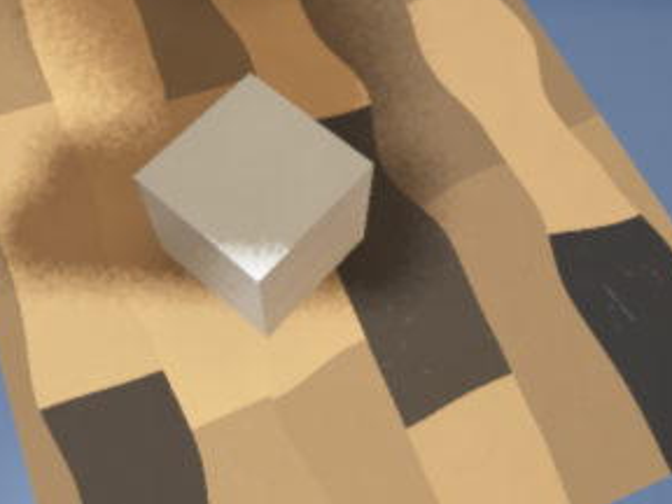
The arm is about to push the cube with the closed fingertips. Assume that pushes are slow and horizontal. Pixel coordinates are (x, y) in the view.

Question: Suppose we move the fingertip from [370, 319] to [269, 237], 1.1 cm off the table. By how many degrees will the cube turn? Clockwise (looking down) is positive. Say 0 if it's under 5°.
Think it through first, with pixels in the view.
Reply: In the view, it goes mostly left.
The center of mass is at [259, 210]. Projected to the push's height, it's at [261, 231].
The push's line passes through the center of mass.
Pushing left, through the center of mass, slides it with almost no turn.
Answer: 0
